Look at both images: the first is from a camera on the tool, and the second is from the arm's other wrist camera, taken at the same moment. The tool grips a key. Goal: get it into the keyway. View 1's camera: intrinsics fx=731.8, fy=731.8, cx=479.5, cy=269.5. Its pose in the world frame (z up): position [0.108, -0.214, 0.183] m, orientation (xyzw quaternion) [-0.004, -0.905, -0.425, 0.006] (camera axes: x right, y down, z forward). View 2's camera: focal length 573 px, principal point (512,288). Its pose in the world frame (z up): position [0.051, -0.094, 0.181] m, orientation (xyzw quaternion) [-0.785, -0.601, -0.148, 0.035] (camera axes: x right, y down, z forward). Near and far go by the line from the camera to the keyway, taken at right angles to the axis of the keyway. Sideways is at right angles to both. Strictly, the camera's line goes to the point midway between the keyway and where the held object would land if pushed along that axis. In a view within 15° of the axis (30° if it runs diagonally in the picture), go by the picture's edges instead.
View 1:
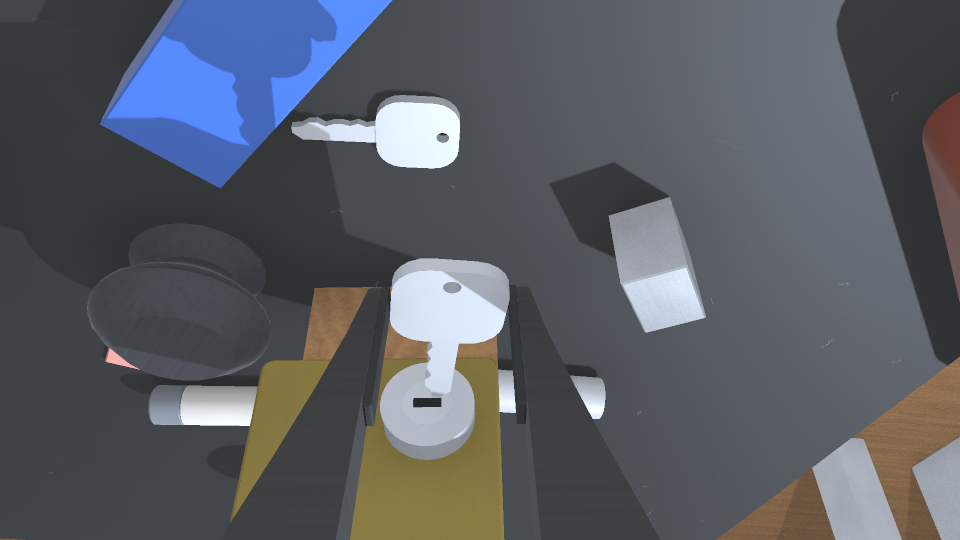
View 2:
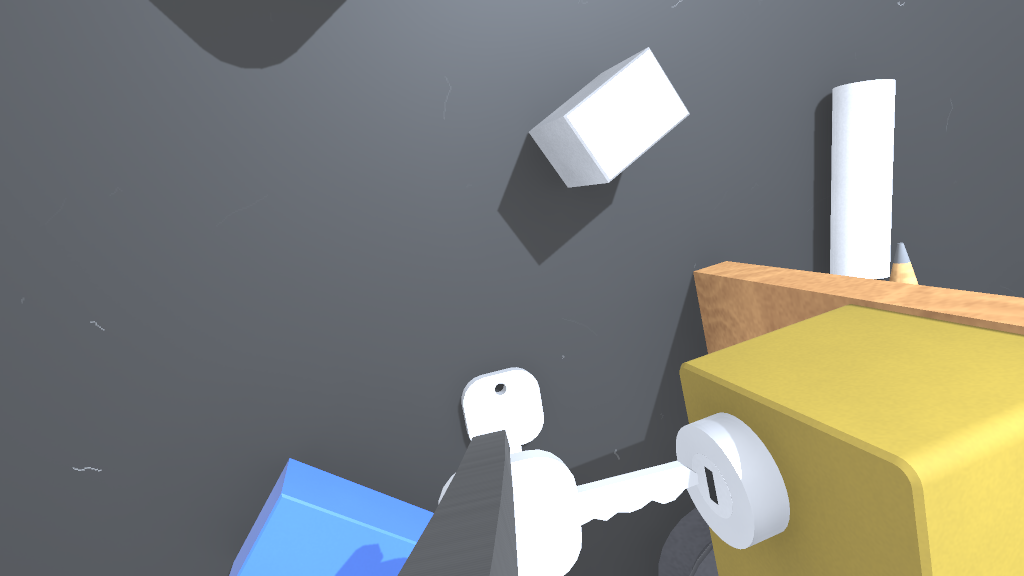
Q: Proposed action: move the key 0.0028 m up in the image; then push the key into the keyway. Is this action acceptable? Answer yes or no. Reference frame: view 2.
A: No. That move goes the wrong way. Swing the key's tail end 6° down in the image and 4° farther from the camera, pivoting on its tip. Move the key 0.0028 m down in the image. Then slide it straight in.
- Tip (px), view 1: (435,392)
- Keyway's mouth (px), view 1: (427,402)
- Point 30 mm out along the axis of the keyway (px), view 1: (420,339)
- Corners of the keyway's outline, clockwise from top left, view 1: (413,398), (441,397), (441,407), (412,407)
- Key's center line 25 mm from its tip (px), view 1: (443,339)
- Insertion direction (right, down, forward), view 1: [0.00, 0.64, 0.77]
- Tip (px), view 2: (694,476)
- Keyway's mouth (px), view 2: (711,485)
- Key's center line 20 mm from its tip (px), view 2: (605,499)
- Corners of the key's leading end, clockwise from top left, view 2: (690,468), (697,474), (698,484), (691,478)
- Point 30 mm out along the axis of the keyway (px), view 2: (578,540)
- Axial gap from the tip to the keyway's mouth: 0.0025 m
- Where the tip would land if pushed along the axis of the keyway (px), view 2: (704,472)
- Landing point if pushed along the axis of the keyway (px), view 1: (436,397)
